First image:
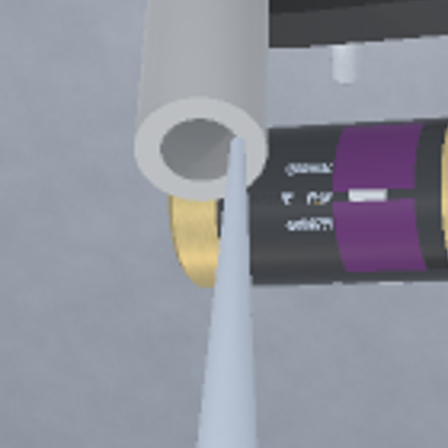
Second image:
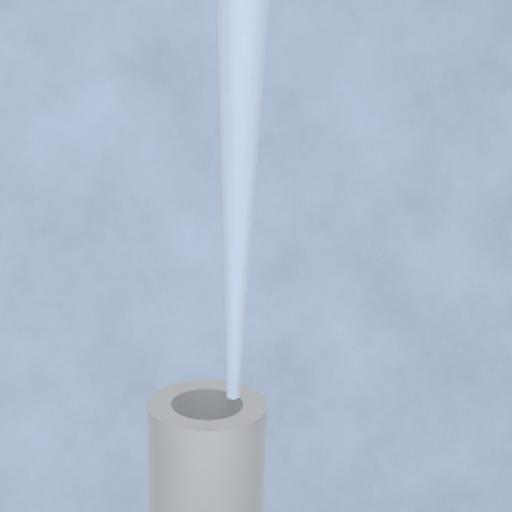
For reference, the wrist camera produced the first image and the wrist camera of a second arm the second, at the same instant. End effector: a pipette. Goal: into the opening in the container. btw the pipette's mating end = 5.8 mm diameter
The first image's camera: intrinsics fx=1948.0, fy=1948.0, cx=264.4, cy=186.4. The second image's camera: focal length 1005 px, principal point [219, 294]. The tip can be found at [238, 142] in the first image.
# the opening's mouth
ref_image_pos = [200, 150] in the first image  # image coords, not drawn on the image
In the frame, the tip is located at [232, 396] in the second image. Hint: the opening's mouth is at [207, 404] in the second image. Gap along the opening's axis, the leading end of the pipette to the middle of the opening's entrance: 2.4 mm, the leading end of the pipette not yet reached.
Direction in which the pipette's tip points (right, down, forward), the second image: [-0.02, 0.95, 0.32]
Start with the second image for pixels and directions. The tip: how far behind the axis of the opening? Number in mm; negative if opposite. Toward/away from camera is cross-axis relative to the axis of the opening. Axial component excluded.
-3.6
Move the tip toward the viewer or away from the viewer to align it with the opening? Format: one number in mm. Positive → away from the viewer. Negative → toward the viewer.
3.6
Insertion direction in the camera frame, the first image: [0.01, -0.65, 0.76]
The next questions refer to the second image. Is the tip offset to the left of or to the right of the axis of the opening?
Right
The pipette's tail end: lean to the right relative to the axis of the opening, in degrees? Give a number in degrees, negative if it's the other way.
0
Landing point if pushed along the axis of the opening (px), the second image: [232, 421]
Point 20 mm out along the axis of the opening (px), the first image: [192, 319]
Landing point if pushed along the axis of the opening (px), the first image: [238, 123]
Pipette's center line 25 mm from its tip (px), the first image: [230, 363]
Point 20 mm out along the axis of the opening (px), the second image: [209, 190]
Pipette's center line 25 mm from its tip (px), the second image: [240, 110]
